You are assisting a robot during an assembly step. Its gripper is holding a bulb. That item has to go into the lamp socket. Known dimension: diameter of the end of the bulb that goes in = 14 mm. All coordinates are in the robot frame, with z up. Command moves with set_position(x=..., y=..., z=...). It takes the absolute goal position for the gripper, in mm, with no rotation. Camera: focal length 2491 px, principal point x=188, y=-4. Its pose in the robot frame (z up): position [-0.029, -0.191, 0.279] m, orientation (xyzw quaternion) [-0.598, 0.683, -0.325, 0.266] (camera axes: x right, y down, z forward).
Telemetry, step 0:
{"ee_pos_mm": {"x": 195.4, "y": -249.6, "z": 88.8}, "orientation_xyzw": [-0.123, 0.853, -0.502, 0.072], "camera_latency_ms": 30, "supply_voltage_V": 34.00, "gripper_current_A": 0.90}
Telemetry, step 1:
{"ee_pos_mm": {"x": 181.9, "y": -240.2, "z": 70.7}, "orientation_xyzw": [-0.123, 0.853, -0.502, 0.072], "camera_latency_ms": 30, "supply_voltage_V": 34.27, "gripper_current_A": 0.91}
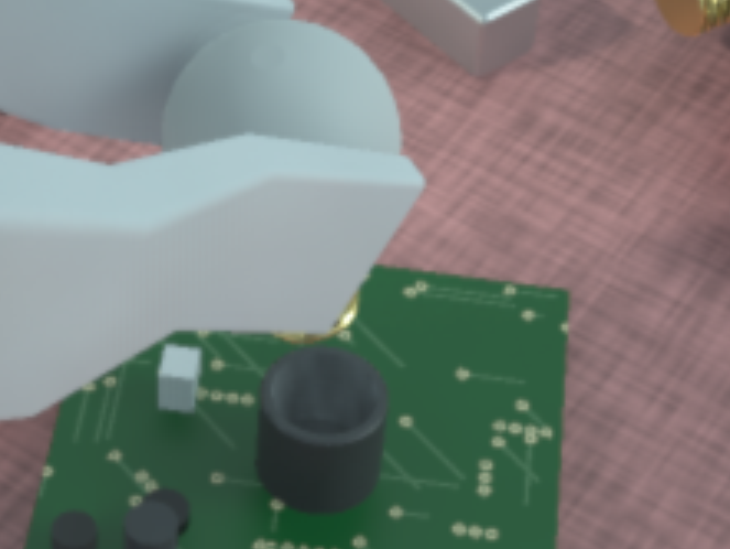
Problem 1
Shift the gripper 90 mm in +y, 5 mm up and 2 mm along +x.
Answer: set_position(x=183.9, y=-150.2, z=75.7)
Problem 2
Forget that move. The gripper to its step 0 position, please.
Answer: set_position(x=195.4, y=-249.6, z=88.8)
